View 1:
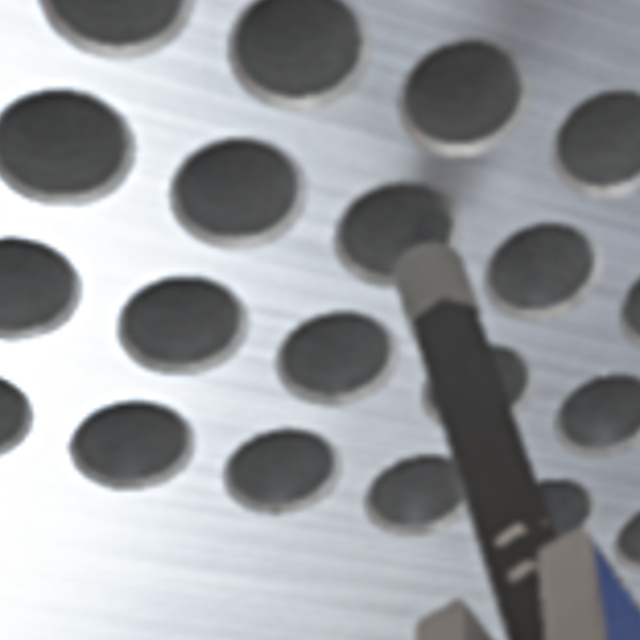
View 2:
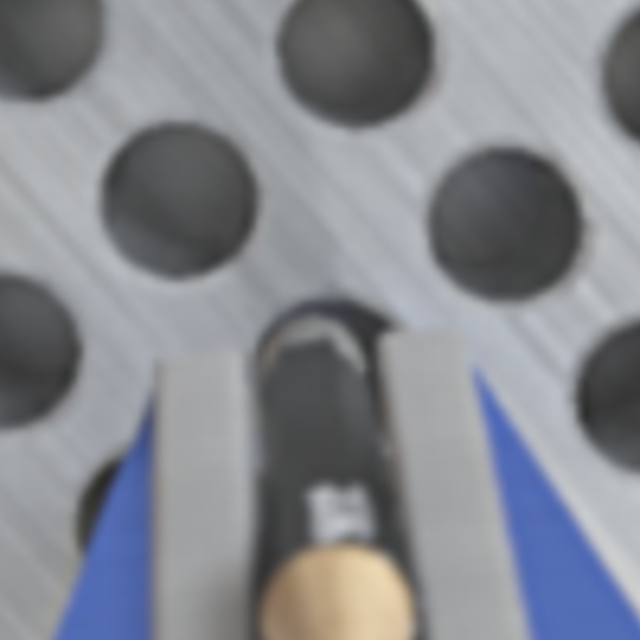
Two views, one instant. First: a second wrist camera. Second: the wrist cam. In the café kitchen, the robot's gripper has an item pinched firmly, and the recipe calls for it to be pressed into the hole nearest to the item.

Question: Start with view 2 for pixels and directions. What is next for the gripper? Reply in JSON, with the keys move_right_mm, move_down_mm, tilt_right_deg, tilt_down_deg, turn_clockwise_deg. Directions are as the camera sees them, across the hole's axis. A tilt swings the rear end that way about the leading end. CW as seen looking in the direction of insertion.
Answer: {"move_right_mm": 1.8, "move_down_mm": 1.7, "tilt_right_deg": 0, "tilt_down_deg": 0, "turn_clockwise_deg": 0}
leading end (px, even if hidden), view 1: (427, 266)
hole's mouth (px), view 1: (398, 235)
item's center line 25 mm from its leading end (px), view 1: (471, 402)
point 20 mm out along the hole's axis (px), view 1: (430, 338)
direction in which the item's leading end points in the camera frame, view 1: [-0.29, -0.68, 0.67]
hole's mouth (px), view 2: (330, 376)
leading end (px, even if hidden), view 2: (311, 367)
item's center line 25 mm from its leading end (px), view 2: (315, 410)
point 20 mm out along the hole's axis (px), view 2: (336, 411)
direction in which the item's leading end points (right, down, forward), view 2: [-0.09, -0.07, 0.99]
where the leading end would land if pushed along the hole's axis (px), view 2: (310, 358)
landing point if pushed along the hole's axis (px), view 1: (418, 238)

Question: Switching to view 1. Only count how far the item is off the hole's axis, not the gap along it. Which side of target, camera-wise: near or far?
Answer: Far.

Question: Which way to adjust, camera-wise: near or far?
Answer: Near.
